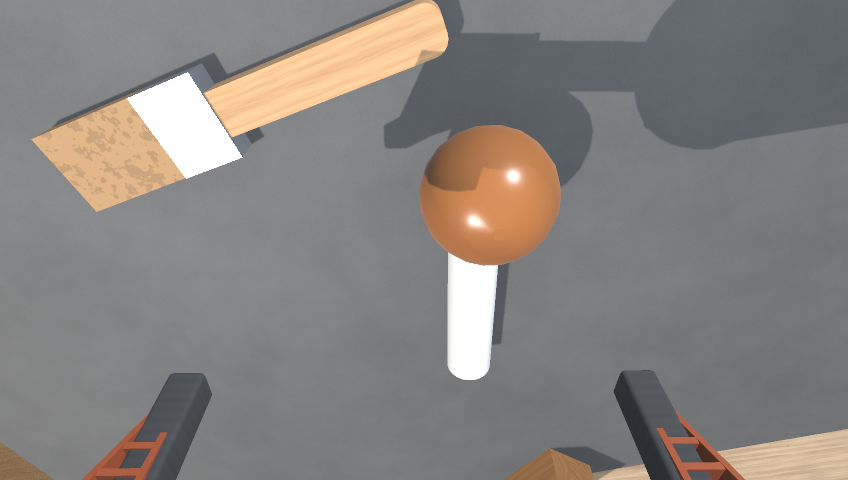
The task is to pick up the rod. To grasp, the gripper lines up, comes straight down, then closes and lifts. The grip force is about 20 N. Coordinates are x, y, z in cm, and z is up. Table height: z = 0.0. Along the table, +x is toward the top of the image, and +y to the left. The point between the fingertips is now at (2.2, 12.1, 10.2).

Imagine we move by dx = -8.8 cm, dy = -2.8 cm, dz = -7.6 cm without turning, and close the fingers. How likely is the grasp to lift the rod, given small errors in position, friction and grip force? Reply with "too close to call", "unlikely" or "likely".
unlikely
